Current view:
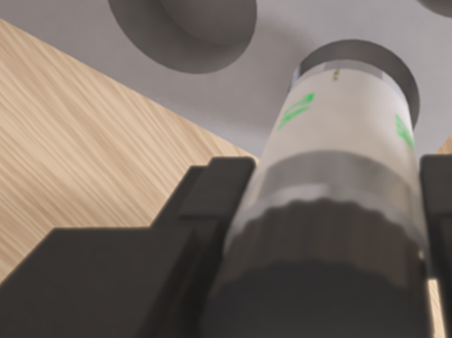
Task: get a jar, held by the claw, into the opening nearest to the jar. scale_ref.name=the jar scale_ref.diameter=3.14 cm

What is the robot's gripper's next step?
It's lined up and straight, so guide it straight in.

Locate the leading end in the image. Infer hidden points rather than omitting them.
(347, 119)

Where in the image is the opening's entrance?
(353, 107)

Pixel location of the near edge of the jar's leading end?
(353, 66)

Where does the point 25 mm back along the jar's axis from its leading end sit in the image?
(340, 168)

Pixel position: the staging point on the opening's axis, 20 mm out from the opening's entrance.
(350, 139)

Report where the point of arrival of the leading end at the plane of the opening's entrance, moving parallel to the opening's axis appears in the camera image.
(349, 101)

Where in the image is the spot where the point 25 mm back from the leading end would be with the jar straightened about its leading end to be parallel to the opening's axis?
(340, 168)
